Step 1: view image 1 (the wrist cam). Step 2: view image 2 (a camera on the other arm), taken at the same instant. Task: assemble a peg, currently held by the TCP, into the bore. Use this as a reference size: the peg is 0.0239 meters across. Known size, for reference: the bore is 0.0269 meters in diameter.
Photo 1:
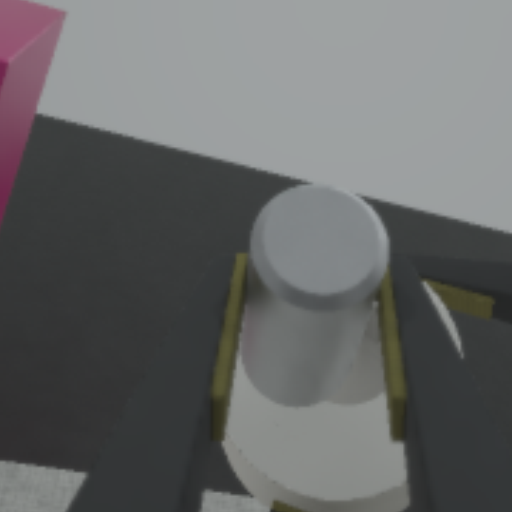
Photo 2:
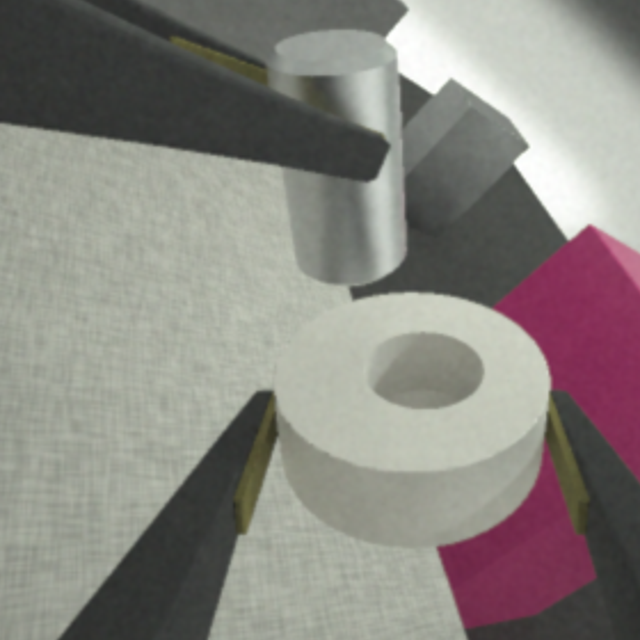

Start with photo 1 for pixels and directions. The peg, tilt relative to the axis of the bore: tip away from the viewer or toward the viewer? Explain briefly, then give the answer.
Tip at (296, 350)
30 mm back along its center line: (311, 284)
If it were straight, that would be at (297, 273)
The difference has a component of 9.5 px toward the viewer
At about 4.92 px/mm, that's 9.5 / 4.92 = 1.9 mm
Its tail end leans asin(1.9 / 30) = 4° that way, so its tip points away from the viewer
Final answer: away
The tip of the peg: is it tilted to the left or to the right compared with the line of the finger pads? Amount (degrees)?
left, 5°
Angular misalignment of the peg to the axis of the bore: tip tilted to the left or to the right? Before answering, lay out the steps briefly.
Tip at (296, 350)
30 mm back along its center line: (311, 284)
If it were straight, that would be at (297, 273)
The difference has a component of 15.2 px to the right
At about 5.37 px/mm, that's 15.2 / 5.37 = 2.8 mm
Its tail end leans asin(2.8 / 30) = 5° that way, so its tip points to the left
Final answer: left
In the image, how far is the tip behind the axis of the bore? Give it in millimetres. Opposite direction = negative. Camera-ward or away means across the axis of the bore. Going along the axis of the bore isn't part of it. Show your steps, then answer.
Photo 1: tip at (296, 350), bore at (346, 348)
Photo 2: tip at (351, 258), bore at (423, 367)
Let g be the gap along the axis, d the offset away from photo 1's camera, and s the offset to the right in photo 1
s ≈ -11.3 mm
In photo 1 it looks -1.5 mm out along the axis: 0.44 g + 0.9 d + 0.06 s = -1.5
In photo 2 it looks 22.7 mm out along the axis: 0.78 g + 0.21 d - 0.58 s = 22.7
Solving: g = 24.1 mm, d = -12.7 mm
Final answer: -12.7
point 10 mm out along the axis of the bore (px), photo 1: (348, 327)
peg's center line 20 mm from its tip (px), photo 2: (343, 176)
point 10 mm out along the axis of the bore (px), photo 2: (424, 329)
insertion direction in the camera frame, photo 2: [0.00, 0.92, 0.40]
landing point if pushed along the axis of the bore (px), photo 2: (355, 349)
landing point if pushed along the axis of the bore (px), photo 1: (296, 400)
